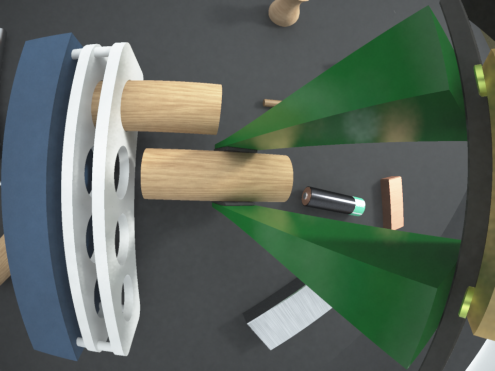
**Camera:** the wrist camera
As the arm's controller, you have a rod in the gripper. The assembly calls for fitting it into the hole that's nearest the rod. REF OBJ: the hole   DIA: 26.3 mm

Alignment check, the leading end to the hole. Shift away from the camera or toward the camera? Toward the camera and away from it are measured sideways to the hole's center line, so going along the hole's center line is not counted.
Toward
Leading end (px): (146,173)
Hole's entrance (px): (122,172)
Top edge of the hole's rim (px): (124,145)
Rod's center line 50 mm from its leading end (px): (242,176)
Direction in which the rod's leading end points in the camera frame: [-0.97, -0.03, -0.23]
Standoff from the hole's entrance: 11 mm
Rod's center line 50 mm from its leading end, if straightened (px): (242,177)
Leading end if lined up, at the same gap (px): (143,173)
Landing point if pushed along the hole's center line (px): (125,172)
